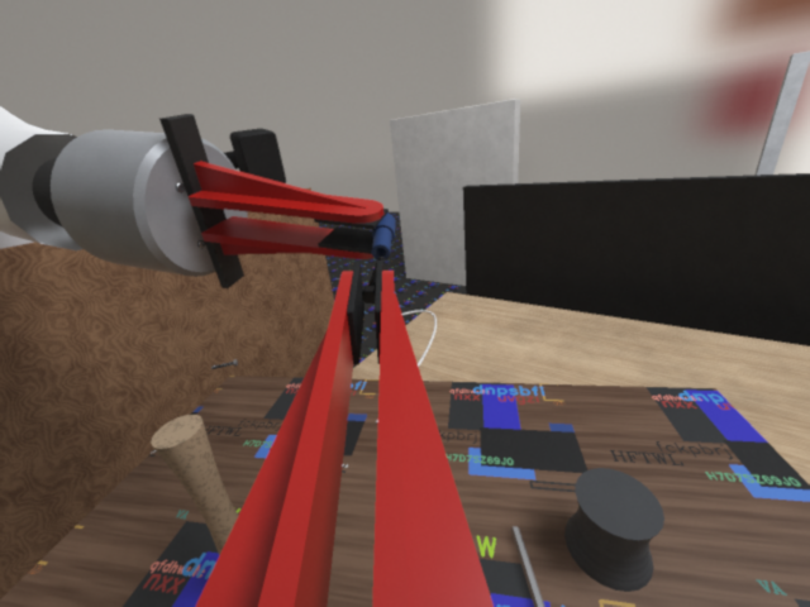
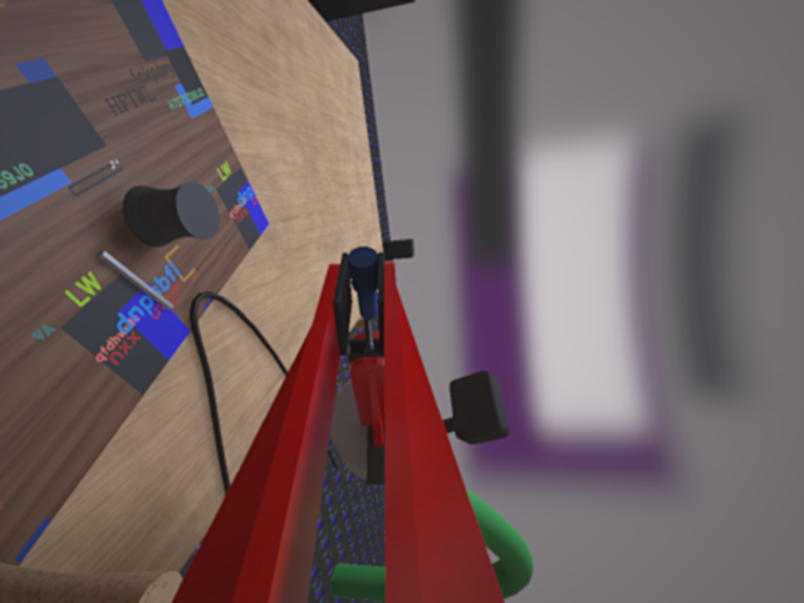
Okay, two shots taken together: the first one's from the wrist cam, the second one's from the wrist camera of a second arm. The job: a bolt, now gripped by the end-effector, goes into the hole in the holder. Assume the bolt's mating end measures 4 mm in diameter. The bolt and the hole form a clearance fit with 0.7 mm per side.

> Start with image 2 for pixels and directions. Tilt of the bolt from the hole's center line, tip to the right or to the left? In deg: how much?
1° right
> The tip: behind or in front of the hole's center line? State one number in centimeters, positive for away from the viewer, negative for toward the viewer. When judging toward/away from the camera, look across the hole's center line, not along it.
+0.09
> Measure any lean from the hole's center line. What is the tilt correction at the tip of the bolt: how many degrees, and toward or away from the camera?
5° toward the camera
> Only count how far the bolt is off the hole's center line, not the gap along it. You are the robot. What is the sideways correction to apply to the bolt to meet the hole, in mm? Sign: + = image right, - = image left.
+1.0 mm
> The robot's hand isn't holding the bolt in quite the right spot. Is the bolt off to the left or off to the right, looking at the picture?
It's off to the left.
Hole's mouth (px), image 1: (380, 252)
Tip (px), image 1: (381, 260)
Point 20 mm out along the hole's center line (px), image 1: (377, 274)
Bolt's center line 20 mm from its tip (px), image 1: (374, 283)
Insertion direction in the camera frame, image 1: [0.01, -0.58, 0.81]
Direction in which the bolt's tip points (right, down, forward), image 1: [0.11, -0.58, 0.80]
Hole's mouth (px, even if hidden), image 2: (368, 312)
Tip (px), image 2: (367, 317)
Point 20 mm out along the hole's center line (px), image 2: (371, 335)
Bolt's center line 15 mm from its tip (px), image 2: (369, 336)
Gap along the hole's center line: 0.56 cm
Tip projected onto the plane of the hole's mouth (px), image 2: (366, 310)
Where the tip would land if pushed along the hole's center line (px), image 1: (382, 254)
